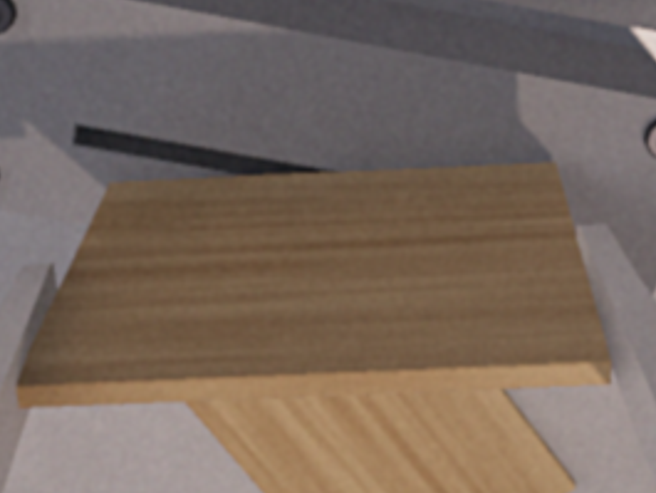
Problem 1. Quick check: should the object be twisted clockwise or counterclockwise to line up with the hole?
clockwise
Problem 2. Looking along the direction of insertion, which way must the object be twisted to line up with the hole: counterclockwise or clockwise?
clockwise
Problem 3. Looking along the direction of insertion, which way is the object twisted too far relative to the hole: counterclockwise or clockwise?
counterclockwise
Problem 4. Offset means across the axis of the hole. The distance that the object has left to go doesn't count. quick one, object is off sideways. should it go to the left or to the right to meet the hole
to the left
